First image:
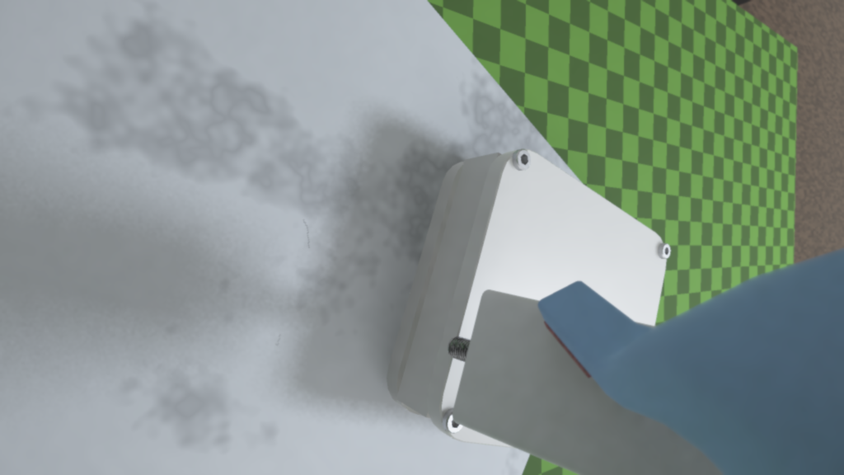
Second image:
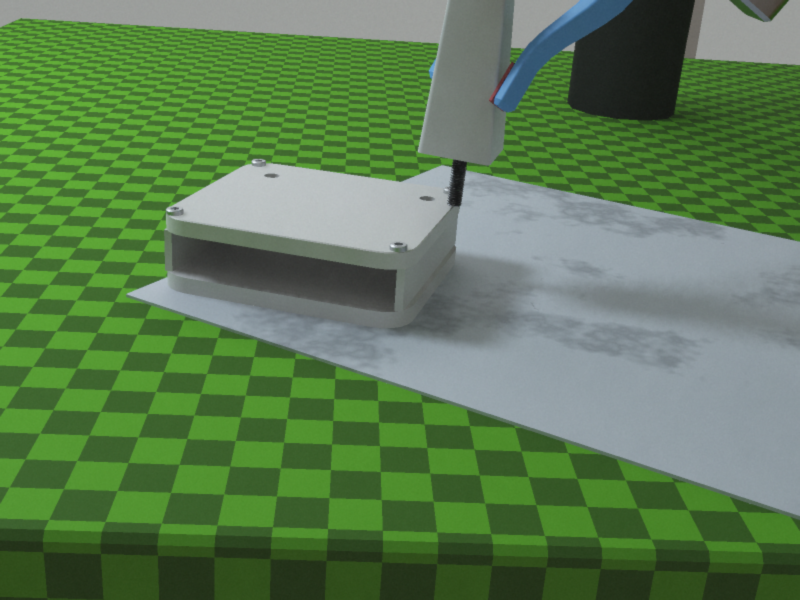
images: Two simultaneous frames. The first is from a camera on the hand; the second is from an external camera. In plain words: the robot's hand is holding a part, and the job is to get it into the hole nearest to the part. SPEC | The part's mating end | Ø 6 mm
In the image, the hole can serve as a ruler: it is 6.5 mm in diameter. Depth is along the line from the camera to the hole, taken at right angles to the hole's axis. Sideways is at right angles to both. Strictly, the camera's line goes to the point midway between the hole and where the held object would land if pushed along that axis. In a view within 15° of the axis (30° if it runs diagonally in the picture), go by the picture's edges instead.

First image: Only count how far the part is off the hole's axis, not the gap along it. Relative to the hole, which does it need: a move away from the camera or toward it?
away

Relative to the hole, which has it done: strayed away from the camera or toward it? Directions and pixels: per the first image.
toward

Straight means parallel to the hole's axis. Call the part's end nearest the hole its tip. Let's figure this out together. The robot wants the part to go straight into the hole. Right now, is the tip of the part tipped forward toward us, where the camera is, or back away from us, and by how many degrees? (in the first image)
Back away from us, 3 degrees.

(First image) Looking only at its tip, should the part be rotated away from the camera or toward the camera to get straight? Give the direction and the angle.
Toward the camera, 3°

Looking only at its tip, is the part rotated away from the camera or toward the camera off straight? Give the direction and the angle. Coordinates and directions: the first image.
Away from the camera, 3°

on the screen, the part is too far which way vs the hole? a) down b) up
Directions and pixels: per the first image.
b

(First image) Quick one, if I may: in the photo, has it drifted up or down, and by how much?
Up, 5 mm

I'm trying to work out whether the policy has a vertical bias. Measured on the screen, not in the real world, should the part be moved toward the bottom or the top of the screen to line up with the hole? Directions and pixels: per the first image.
Bottom
